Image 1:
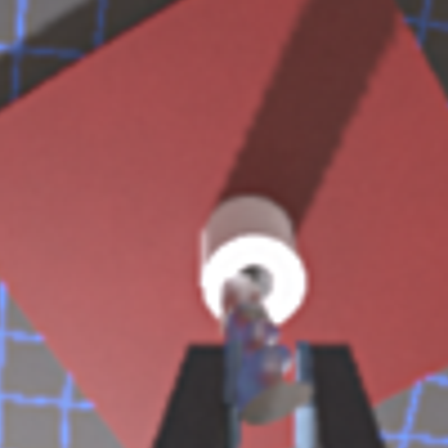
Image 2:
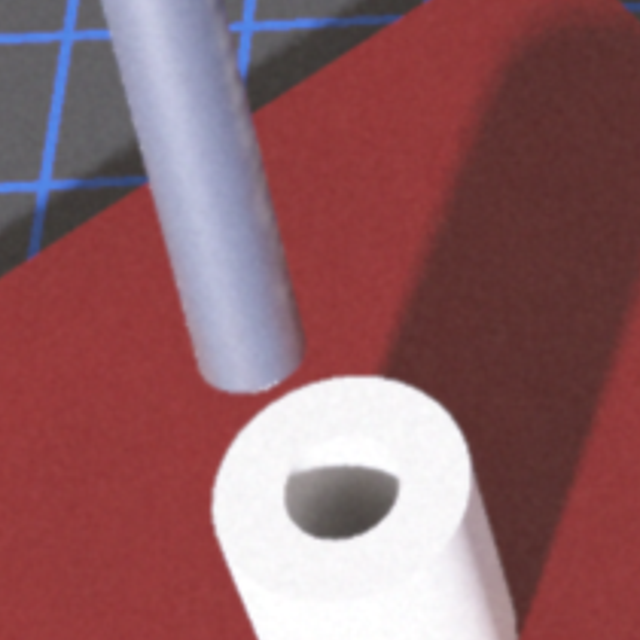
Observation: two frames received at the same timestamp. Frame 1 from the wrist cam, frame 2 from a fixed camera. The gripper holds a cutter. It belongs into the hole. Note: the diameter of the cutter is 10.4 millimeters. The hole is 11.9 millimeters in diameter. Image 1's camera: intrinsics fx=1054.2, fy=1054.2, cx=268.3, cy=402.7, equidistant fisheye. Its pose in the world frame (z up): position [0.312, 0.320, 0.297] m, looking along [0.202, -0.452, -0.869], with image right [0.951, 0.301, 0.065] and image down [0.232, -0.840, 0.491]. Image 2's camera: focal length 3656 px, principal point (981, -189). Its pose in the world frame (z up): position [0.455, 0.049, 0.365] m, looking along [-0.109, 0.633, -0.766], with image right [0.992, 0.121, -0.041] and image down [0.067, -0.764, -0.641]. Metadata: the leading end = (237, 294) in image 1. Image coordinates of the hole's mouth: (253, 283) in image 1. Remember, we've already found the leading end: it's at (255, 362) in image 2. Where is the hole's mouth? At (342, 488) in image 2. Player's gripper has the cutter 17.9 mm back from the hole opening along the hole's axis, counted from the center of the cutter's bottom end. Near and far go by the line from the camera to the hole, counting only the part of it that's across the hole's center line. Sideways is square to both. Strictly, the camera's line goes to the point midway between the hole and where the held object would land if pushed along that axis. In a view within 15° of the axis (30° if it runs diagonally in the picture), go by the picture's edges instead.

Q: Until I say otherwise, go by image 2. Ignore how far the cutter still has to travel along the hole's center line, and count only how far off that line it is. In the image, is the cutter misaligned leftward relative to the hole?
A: Yes
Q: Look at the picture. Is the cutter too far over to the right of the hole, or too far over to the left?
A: left
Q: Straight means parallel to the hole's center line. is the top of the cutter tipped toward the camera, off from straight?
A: no
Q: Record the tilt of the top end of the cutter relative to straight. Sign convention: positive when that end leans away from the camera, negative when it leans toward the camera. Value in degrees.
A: 16°
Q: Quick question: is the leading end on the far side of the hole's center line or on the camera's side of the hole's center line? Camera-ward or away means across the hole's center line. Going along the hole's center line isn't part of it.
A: Far side
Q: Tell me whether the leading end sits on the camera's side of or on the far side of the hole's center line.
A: Far side
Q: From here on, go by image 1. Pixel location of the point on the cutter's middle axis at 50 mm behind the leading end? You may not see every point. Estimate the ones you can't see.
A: (248, 326)
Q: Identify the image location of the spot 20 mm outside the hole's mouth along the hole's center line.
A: (258, 315)
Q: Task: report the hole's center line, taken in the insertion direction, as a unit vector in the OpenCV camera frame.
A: [-0.06, -0.49, 0.87]
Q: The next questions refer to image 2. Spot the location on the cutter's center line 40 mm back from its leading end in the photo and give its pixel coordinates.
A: (171, 35)
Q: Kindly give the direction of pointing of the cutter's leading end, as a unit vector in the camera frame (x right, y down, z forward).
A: [0.08, 0.83, 0.56]
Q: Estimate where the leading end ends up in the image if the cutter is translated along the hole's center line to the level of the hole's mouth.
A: (289, 455)
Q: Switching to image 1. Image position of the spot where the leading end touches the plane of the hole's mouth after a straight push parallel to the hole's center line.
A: (234, 267)
